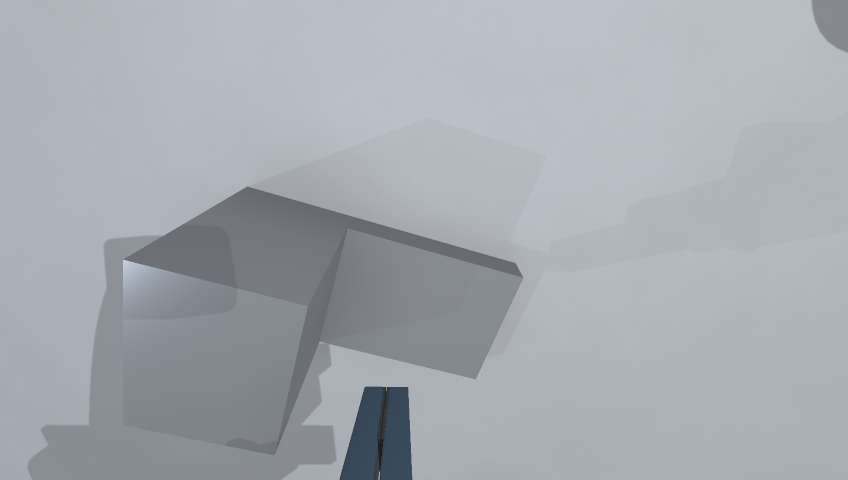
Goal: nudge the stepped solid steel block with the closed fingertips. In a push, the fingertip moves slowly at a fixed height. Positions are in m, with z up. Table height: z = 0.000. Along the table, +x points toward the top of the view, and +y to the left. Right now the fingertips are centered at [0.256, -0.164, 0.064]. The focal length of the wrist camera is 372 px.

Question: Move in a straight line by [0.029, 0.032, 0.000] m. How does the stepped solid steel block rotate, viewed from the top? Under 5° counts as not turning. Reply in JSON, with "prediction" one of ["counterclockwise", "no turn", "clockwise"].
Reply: {"prediction": "counterclockwise"}

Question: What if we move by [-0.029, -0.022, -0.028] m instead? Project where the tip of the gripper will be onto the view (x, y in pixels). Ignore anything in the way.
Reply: [449, 402]

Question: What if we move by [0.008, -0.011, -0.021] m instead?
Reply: [423, 339]

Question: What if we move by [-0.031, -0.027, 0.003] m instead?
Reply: [470, 478]
